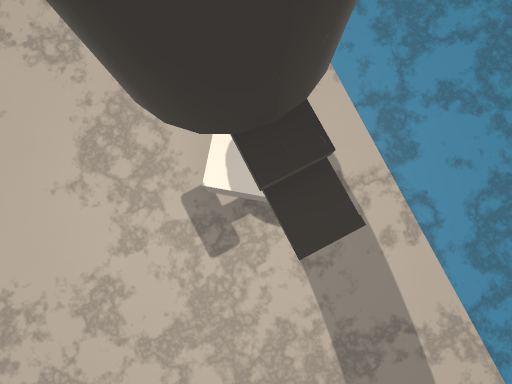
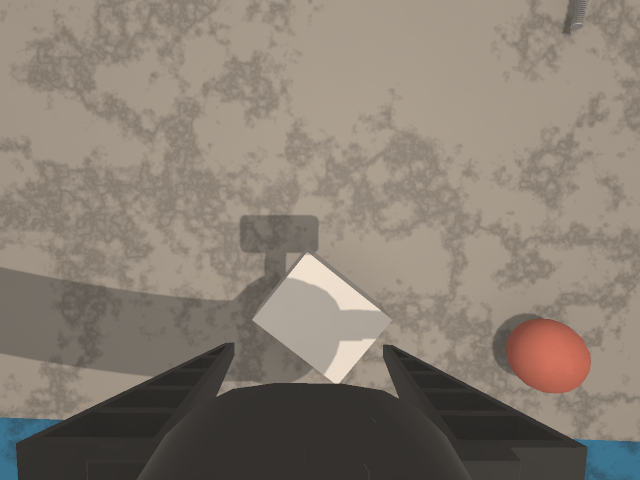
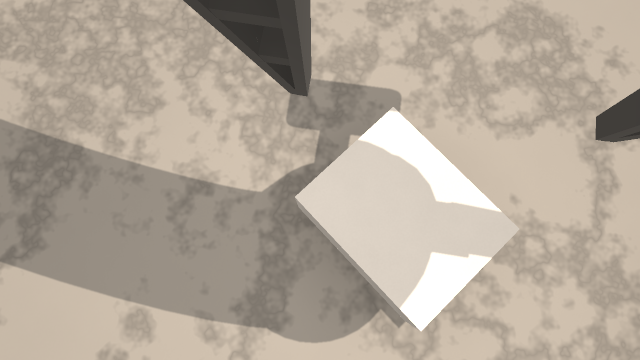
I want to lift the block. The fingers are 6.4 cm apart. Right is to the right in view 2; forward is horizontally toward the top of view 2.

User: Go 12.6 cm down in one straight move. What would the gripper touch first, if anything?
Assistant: The block
